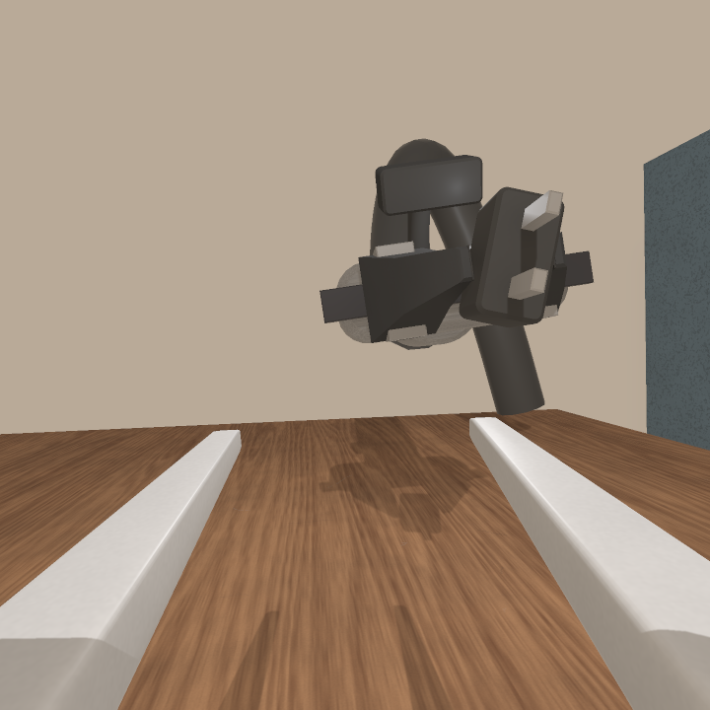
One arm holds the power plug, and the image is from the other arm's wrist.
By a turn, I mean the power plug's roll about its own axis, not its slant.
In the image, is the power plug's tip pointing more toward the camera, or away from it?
Toward

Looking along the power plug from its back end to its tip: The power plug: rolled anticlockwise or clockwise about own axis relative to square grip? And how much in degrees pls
Anticlockwise, 20°
